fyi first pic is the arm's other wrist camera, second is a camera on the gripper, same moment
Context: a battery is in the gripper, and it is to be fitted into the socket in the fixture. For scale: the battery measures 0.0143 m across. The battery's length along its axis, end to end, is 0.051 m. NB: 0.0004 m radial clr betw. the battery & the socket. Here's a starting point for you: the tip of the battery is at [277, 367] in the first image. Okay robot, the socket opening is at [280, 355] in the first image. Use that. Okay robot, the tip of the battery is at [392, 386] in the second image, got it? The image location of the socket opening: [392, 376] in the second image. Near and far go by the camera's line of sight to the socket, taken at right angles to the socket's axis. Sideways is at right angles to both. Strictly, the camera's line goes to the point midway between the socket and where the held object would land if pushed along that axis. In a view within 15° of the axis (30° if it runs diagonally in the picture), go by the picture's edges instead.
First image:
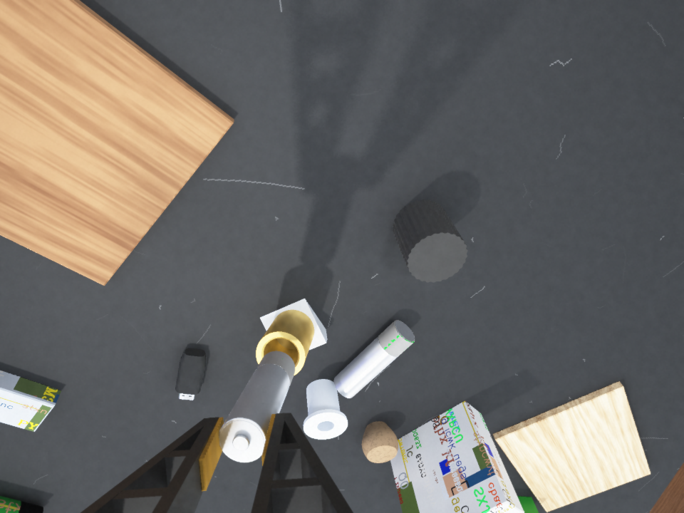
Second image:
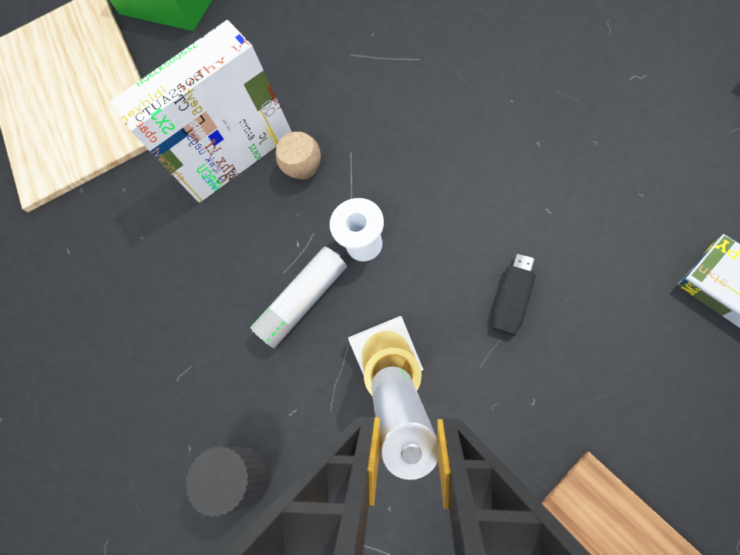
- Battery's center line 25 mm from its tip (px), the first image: [262, 398]
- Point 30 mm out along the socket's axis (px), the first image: [263, 388]
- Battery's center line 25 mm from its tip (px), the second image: [399, 413]
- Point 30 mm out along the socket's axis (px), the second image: [401, 404]
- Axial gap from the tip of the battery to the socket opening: 12.2 mm
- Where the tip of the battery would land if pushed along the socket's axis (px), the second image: [389, 376]
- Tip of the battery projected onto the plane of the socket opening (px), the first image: [283, 355]

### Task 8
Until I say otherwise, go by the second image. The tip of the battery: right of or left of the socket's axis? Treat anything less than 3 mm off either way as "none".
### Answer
none

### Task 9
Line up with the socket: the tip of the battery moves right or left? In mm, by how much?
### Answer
1.3 mm right
